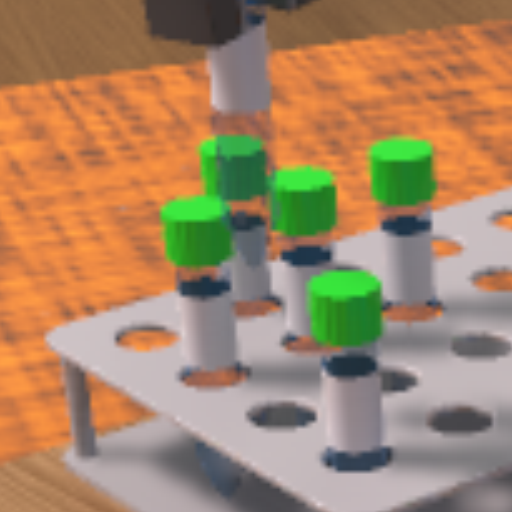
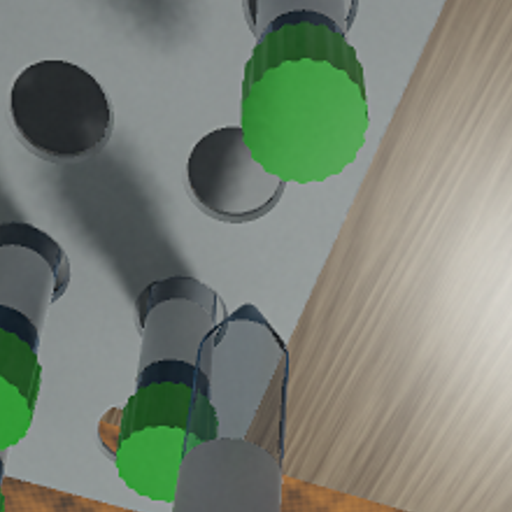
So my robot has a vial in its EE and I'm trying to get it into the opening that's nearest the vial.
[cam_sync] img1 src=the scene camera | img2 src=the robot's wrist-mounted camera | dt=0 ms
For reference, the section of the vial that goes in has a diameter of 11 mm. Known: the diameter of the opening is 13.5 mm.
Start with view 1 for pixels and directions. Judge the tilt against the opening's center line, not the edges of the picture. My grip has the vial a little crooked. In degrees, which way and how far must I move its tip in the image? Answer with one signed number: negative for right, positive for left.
-2°
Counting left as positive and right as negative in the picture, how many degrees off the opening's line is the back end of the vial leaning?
-2°
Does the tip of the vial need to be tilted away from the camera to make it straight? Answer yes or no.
yes
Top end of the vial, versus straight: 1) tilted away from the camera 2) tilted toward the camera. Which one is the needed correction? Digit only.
2
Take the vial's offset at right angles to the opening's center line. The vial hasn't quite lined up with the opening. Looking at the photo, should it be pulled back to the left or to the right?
It should be pulled back to the right.
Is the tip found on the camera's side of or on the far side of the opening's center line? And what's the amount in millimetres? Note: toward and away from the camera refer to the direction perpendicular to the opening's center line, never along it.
1 mm to the camera's side
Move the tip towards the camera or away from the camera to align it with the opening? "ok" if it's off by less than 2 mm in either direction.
ok
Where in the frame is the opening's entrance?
[283, 413]
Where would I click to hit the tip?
[253, 265]
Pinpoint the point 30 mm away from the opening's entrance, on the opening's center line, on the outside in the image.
[270, 272]
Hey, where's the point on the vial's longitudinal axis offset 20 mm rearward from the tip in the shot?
[245, 164]
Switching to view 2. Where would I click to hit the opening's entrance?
[234, 175]
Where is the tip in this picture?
[248, 313]
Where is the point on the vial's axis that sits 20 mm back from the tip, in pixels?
[237, 412]
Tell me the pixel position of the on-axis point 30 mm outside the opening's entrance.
[227, 289]
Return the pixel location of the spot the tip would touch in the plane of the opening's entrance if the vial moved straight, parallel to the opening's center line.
[252, 188]
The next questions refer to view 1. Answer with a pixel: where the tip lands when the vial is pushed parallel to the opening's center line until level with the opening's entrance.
[268, 416]
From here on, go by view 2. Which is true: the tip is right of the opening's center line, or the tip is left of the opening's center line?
Right
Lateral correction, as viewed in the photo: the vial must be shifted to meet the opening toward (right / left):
Left
